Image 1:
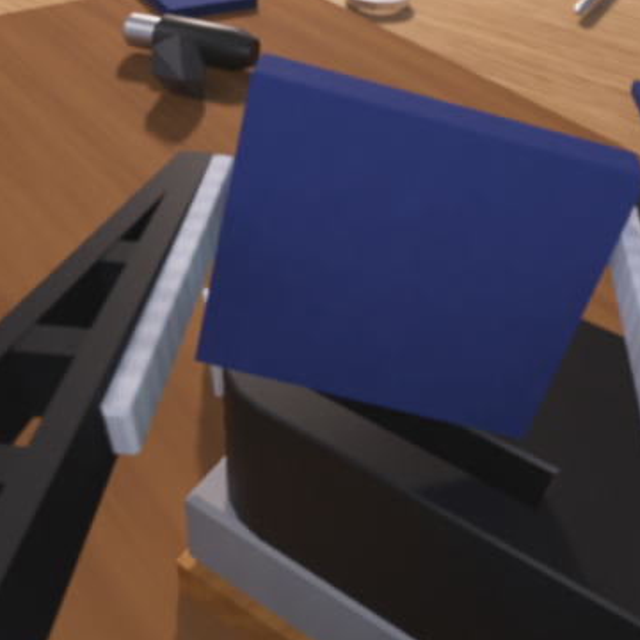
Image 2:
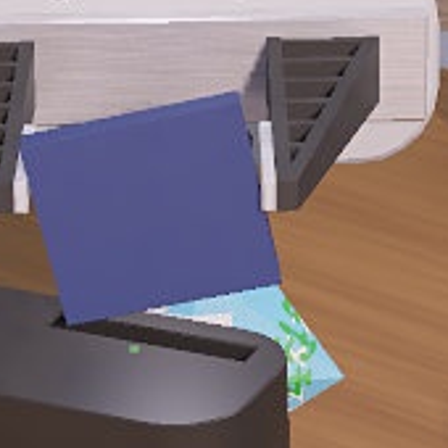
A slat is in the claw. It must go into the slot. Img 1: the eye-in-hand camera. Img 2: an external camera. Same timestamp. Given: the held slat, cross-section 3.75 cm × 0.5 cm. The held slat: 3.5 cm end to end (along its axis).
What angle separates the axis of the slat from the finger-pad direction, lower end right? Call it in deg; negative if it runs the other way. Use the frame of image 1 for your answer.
-12

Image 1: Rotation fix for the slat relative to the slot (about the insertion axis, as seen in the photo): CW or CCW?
CW

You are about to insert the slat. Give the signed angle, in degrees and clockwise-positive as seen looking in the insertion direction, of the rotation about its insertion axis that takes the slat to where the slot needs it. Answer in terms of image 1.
+26°

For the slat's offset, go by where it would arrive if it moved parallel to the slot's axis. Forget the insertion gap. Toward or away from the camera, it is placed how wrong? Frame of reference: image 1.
Too much toward the camera

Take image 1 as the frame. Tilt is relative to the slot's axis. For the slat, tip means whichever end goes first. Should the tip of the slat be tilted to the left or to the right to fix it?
The tip should be tilted to the right.

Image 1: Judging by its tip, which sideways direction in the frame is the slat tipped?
Left

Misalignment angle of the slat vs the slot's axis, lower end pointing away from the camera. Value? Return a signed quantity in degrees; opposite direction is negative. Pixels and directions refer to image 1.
-4

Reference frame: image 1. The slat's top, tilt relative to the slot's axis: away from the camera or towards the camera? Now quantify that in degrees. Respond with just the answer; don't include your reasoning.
away, 4°
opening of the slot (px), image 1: (397, 411)
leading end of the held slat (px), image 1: (362, 386)
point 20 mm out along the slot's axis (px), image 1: (413, 282)
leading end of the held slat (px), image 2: (174, 298)
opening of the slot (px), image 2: (150, 335)
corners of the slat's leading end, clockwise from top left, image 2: (68, 312), (280, 270), (281, 284), (67, 326)
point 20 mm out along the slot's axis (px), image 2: (144, 230)
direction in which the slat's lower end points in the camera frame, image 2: [0.26, 0.86, 0.44]
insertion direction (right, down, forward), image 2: [0.09, 0.91, 0.41]
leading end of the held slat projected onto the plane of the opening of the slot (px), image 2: (175, 329)
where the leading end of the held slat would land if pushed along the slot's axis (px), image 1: (359, 421)
